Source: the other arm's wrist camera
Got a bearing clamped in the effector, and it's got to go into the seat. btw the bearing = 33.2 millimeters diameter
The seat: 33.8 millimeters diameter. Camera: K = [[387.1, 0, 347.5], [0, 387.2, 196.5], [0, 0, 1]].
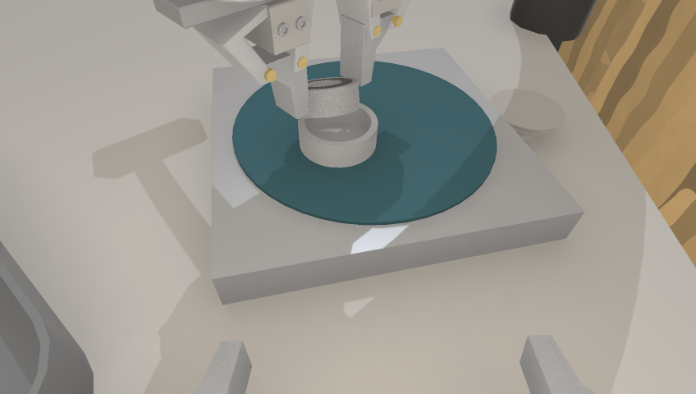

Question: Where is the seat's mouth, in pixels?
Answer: (338, 120)
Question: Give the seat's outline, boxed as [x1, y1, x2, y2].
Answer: [304, 102, 371, 141]
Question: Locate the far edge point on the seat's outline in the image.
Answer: (337, 102)
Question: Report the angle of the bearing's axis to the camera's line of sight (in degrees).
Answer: 77 degrees
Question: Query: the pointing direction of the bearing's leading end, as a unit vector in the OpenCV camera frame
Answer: [0.09, 0.90, 0.43]
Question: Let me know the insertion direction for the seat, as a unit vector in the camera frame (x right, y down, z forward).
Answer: [-0.02, 0.69, 0.73]
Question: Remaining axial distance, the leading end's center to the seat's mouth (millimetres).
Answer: 7.1 mm
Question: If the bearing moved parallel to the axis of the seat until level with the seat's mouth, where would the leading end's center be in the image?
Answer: (326, 121)
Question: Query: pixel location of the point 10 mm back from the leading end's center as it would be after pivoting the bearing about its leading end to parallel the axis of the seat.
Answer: (325, 91)
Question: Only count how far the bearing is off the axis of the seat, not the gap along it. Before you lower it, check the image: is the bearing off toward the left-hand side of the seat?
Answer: Yes
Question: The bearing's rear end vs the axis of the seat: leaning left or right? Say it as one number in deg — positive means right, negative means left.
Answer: -6
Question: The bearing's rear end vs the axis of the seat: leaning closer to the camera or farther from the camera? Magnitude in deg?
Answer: Farther, 21 degrees
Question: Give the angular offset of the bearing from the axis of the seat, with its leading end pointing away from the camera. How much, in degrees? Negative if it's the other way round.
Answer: -21
